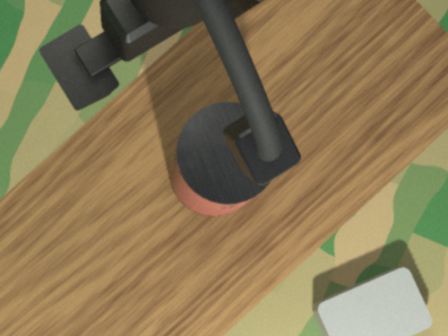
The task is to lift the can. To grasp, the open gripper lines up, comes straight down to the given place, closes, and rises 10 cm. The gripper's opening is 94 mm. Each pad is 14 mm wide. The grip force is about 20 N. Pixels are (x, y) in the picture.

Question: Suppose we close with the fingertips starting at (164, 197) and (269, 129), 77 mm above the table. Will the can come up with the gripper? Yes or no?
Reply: Yes
